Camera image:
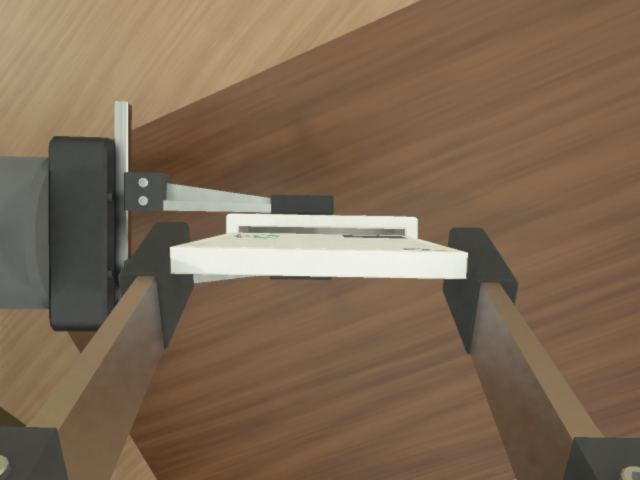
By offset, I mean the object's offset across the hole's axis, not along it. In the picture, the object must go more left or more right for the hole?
More right
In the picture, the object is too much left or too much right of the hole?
Too much left
